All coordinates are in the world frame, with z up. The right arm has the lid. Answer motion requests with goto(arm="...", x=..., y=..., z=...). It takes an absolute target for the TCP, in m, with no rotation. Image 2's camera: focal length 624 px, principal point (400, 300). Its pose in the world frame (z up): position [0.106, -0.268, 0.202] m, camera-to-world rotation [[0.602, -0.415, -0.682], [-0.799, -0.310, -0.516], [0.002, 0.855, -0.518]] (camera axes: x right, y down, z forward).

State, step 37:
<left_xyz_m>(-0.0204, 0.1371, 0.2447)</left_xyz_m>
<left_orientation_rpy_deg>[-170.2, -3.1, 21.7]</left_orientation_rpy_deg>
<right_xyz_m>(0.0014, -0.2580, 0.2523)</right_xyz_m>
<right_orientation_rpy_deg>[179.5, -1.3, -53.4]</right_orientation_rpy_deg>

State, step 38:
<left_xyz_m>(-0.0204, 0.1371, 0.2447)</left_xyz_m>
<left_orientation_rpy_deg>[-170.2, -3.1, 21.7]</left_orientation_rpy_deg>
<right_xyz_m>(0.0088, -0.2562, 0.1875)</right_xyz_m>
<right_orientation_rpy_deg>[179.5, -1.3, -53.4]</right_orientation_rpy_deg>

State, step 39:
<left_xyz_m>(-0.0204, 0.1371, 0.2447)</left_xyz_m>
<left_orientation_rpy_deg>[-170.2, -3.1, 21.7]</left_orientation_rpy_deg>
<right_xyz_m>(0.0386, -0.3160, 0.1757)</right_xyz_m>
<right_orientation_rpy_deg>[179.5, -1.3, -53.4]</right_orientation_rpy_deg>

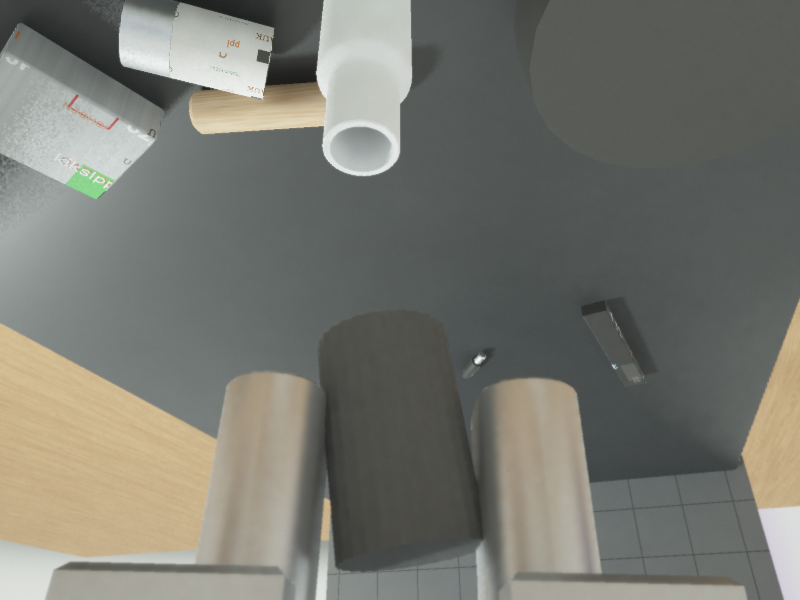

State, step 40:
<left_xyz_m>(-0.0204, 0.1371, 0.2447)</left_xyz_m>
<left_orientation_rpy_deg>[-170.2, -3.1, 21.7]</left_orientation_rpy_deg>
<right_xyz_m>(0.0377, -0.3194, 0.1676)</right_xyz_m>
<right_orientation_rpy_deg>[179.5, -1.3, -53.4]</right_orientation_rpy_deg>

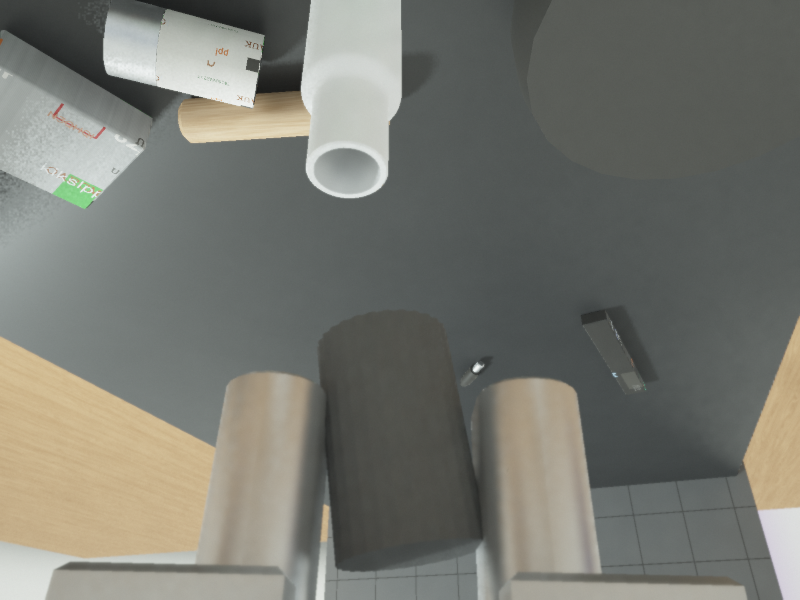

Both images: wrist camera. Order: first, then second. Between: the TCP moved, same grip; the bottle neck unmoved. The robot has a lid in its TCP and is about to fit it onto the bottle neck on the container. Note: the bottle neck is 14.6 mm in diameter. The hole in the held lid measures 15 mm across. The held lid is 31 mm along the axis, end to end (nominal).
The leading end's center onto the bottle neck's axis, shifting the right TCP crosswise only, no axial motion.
goto(arm="right", x=0.0361, y=-0.3124, z=0.1676)
